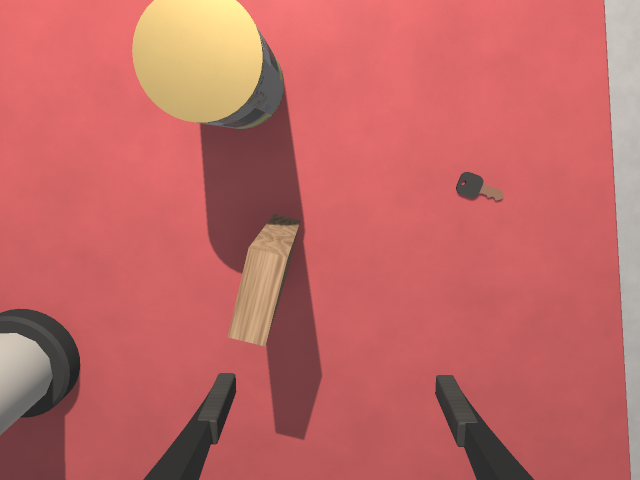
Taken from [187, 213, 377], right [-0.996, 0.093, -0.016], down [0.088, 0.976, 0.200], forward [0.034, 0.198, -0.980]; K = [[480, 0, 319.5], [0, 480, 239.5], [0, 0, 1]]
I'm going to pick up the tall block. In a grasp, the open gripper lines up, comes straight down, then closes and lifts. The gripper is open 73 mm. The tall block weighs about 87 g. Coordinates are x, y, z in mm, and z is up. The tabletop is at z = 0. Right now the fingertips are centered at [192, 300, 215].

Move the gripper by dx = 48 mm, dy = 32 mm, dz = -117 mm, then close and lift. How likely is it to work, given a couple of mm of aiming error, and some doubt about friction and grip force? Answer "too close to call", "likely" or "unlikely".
unlikely

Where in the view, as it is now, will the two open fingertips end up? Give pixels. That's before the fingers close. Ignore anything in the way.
[201, 343] and [318, 344]
